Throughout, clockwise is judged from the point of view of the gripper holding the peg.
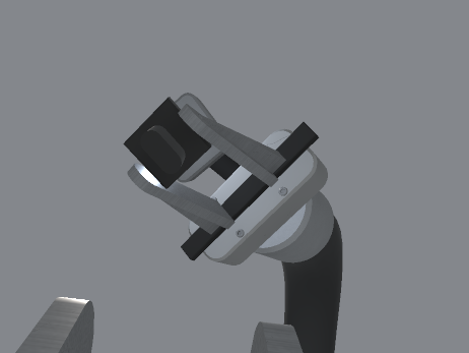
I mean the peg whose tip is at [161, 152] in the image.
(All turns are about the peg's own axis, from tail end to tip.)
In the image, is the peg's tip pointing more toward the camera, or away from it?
toward
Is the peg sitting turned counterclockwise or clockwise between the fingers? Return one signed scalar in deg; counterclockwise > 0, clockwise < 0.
4
